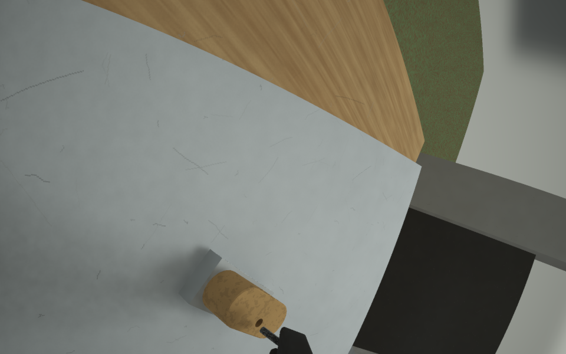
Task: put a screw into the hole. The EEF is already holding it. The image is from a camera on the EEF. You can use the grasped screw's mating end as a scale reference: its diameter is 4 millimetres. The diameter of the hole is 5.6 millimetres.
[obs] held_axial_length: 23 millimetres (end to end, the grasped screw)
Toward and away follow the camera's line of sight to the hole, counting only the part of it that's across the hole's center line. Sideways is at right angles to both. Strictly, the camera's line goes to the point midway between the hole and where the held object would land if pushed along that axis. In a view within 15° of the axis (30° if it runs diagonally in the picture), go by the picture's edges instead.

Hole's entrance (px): (259, 322)
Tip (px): (261, 329)
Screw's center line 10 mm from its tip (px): (276, 340)
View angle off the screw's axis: 66°
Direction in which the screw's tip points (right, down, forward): [-0.75, -0.33, 0.58]
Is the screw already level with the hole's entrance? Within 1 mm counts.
No
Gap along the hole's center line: 5.2 mm
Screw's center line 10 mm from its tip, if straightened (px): (275, 339)
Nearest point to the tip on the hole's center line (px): (265, 328)
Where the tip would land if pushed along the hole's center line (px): (255, 324)
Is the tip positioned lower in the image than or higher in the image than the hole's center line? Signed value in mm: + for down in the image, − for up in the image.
1.8
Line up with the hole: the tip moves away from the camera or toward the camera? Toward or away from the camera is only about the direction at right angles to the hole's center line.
Away
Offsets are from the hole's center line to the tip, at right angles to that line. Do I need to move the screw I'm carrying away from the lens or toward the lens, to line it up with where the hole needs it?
I need to move it away from the lens.
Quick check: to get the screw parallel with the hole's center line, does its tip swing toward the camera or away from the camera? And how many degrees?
Away, 4°
